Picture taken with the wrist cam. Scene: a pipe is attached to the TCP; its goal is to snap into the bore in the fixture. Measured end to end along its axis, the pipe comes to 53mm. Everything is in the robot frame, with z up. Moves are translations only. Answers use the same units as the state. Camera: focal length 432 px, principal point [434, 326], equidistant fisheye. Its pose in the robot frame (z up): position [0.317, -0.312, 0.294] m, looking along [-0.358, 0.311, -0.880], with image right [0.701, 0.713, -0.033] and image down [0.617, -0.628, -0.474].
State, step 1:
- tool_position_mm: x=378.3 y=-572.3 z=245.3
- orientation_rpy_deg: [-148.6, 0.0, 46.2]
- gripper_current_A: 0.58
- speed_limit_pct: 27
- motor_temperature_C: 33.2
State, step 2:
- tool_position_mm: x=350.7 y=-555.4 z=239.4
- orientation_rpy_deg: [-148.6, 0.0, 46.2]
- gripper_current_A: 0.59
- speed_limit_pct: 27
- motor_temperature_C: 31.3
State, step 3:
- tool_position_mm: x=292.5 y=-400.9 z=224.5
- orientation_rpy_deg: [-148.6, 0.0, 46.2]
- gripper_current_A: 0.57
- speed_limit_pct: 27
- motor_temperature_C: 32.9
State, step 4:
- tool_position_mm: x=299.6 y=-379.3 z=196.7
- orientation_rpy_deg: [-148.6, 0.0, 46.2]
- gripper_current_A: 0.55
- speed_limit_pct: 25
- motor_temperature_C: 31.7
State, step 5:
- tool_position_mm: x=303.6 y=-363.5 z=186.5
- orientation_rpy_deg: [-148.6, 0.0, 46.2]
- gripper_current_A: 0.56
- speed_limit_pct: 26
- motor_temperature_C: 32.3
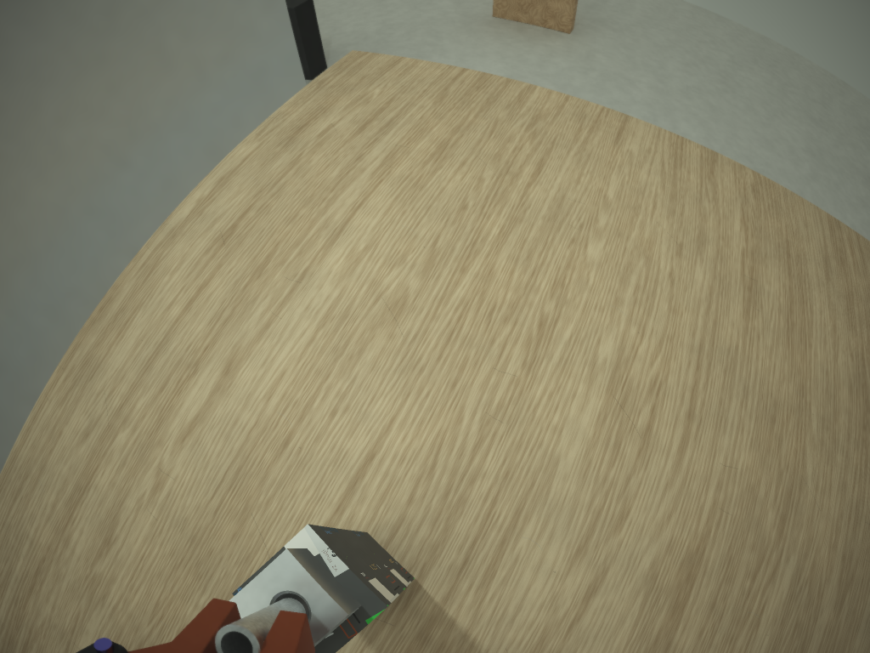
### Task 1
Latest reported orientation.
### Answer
[-148.6, 0.0, 46.2]
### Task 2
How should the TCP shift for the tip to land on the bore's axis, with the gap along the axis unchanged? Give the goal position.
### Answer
x=303.0 y=-364.1 z=186.5
